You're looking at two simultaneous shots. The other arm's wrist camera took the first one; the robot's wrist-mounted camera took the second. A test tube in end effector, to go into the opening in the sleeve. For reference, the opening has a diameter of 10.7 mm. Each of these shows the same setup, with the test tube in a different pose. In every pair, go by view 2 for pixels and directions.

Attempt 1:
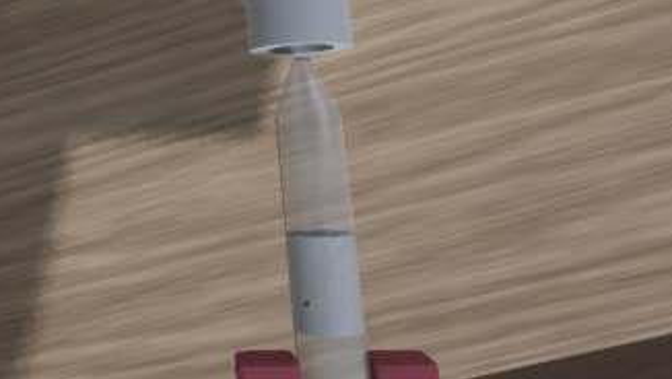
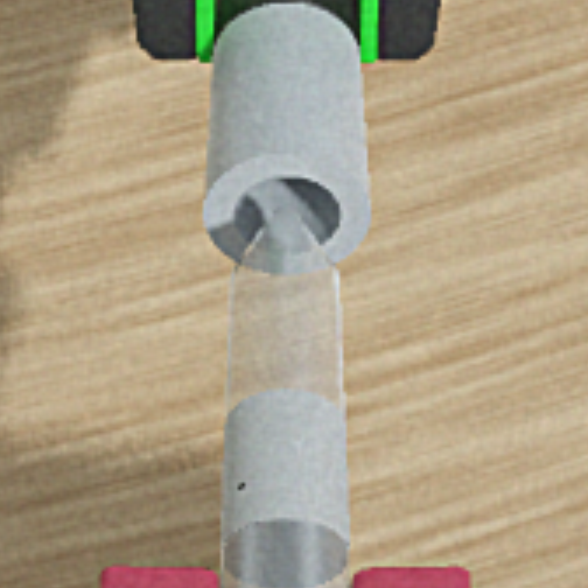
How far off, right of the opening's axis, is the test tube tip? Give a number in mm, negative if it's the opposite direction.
-0.2

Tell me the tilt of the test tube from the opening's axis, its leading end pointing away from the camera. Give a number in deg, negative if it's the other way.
0

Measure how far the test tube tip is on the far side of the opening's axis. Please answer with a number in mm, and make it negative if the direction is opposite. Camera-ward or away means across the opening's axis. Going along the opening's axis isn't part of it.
-1.5

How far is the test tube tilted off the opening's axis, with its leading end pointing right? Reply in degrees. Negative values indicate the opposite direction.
0

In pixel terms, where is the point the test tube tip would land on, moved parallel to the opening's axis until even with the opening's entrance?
(284, 204)

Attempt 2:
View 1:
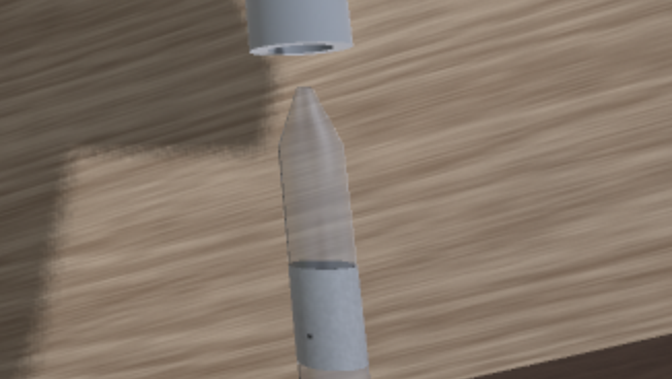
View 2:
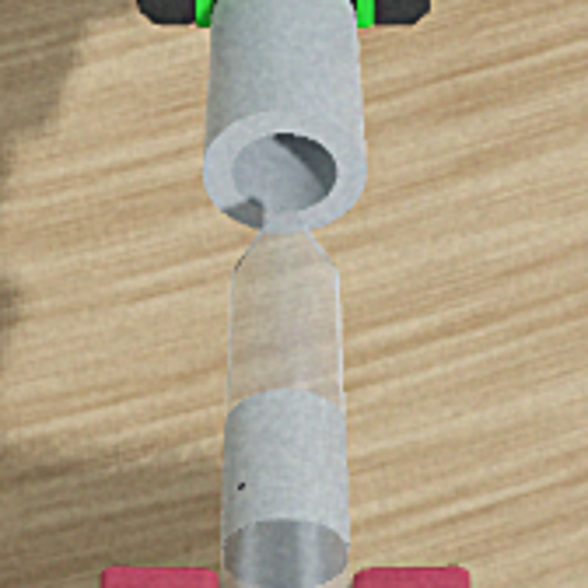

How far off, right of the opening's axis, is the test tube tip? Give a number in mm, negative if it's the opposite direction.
0.0

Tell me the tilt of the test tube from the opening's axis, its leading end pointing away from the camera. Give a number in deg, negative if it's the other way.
0

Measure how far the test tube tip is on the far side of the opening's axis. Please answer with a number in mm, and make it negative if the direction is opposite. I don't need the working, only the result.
0.0

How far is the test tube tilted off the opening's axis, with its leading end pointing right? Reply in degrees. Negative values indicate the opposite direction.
0

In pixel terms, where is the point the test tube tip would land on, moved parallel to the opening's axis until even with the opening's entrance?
(284, 173)

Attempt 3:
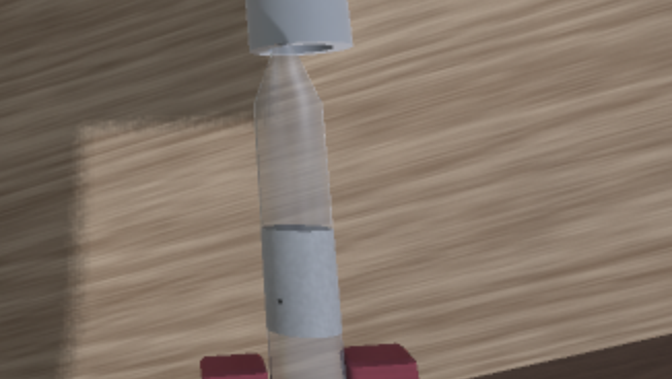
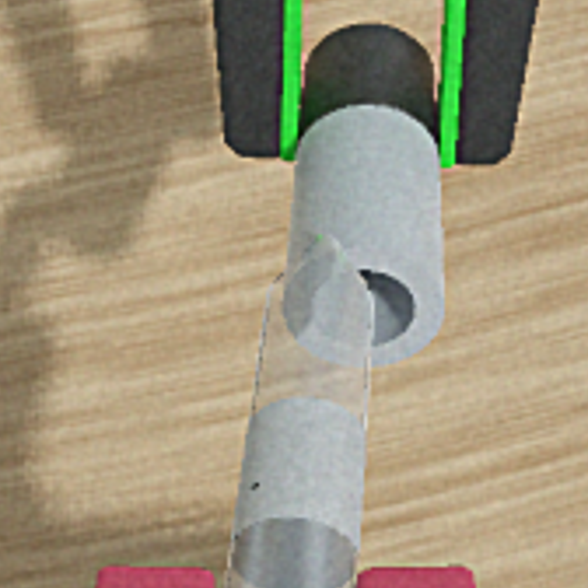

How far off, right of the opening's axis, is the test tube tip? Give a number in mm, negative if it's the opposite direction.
-4.1

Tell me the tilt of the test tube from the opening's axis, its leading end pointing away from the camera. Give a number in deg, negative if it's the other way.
0

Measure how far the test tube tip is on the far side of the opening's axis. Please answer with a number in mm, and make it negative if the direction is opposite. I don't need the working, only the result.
-8.7

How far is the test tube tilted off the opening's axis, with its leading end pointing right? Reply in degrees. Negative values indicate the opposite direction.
1

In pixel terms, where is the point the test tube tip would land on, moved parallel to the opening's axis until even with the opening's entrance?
(325, 242)

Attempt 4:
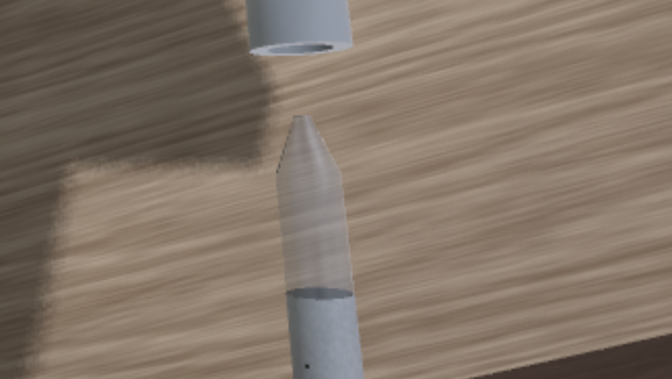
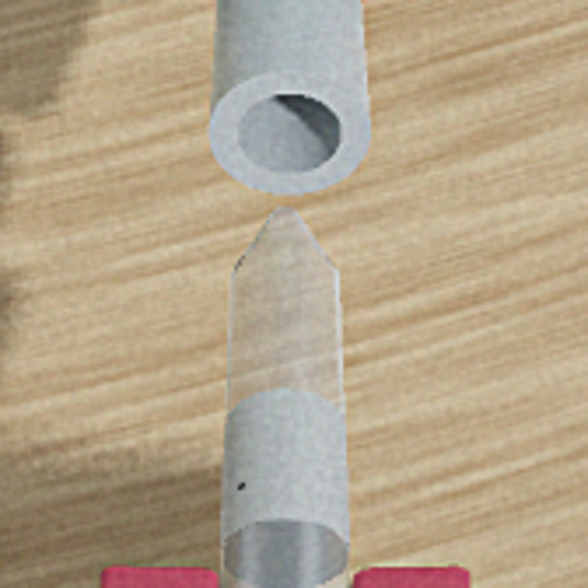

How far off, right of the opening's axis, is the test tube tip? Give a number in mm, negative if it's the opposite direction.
-0.6

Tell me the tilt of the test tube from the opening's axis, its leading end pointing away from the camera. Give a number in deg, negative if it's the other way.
0

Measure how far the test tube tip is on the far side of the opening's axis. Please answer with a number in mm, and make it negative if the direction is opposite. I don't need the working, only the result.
1.6

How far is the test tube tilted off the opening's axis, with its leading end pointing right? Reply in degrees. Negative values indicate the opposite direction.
0

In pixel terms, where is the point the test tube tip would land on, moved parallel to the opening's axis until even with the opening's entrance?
(284, 146)
